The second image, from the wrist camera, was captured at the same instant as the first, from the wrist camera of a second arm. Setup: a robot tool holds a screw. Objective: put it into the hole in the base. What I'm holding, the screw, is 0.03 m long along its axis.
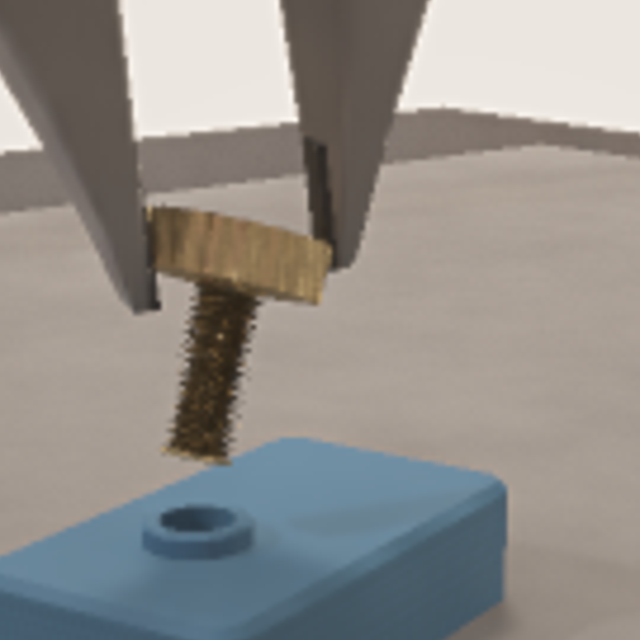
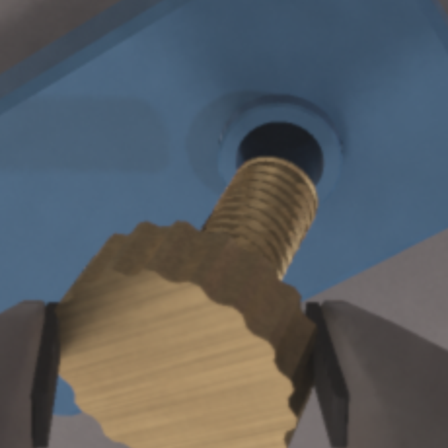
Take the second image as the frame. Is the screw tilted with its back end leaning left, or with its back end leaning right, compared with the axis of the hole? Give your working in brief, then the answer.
Leading end at (277, 192)
30 mm back along its center line: (170, 374)
If it were straight, that would be at (271, 340)
The difference has a component of 101.4 px left
At about 11.38 px/mm, that's 101.4 / 11.38 = 8.9 mm
Its back end leans asin(8.9 / 30) = 17° that way, so its leading end points right
Answer: Left
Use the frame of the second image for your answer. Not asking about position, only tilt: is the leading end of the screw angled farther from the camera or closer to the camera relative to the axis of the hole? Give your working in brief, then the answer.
Leading end at (277, 192)
30 mm back along its center line: (170, 374)
If it were straight, that would be at (271, 340)
The difference has a component of 53.7 px farther from the camera
At about 9.88 px/mm, that's 53.7 / 9.88 = 5.4 mm
Its back end leans asin(5.4 / 30) = 10° that way, so its leading end points closer to the camera
Answer: Closer
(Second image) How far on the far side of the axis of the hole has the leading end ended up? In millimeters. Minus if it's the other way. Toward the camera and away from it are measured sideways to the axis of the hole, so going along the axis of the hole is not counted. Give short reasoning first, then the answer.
The second image: leading end at (277, 192), hole at (279, 162)
The first image: leading end at (196, 459), hole at (197, 518)
Let g be the gap along the axis, d the offset away from the second image's camera, and s the offset to the right in the second image
s ≈ -0.2 mm
In the second image it looks 3.3 mm out along the axis: 0.4 g + 0.92 d = 3.3
In the first image it looks 7.7 mm out along the axis: 0.94 g + 0.32 d - 0.11 s = 7.7
Solving: g = 8.2 mm, d = 0.0 mm
Answer: 0.0
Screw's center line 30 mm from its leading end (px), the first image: (239, 231)
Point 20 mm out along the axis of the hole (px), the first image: (191, 371)
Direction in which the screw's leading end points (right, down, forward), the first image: [-0.20, 0.98, 0.10]
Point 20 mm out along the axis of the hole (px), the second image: (276, 241)
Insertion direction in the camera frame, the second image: [0.13, -0.30, 0.95]
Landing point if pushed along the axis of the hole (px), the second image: (278, 162)
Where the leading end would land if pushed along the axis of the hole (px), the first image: (198, 518)
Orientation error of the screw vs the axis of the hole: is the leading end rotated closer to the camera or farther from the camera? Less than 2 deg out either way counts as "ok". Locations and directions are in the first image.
Closer
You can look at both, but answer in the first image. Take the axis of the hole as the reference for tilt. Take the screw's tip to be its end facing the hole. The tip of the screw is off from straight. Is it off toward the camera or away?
toward
